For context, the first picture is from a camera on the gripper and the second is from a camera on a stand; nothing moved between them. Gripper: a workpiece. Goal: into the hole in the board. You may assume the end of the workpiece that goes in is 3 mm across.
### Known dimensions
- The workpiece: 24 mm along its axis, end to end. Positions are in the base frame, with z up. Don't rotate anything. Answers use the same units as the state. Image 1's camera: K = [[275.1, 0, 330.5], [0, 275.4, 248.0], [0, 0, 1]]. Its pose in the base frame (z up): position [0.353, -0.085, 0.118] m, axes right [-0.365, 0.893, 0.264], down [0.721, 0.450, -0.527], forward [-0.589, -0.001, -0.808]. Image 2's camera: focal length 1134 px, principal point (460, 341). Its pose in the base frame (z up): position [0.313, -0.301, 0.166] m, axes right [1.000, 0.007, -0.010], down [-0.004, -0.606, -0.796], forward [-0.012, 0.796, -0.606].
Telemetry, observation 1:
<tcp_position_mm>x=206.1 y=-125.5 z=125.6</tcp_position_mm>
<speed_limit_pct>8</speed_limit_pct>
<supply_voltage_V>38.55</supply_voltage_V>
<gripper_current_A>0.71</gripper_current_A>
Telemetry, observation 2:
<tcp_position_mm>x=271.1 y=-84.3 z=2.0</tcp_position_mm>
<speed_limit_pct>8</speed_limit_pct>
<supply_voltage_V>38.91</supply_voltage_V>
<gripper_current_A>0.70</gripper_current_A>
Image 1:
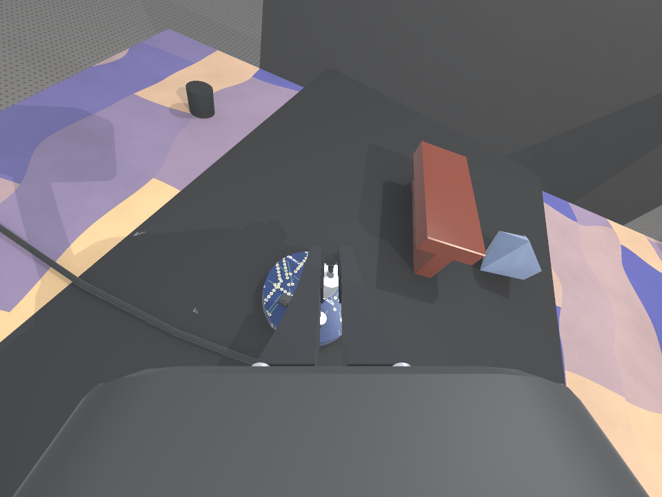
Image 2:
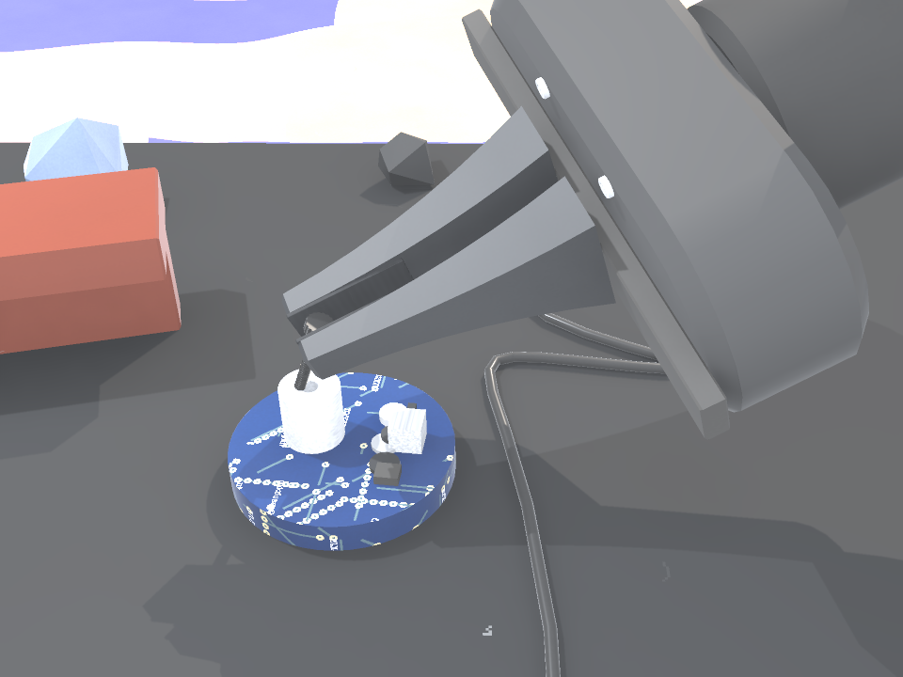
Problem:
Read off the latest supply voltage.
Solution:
38.91 V

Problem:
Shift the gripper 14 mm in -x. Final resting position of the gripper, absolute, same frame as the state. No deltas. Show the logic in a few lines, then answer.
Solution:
Now at x=271.1 y=-84.3 z=2.0
Move by x=-14.0 y=0.0 z=0.0
x: 271.1 - 14.0 = 257.1
y: -84.3 + 0.0 = -84.3
z: 2.0 + 0.0 = 2.0
=> x=257.1 y=-84.3 z=2.0

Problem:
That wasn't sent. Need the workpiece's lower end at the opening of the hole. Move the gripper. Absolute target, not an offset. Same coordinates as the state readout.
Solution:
x=273.4 y=-83.5 z=1.4
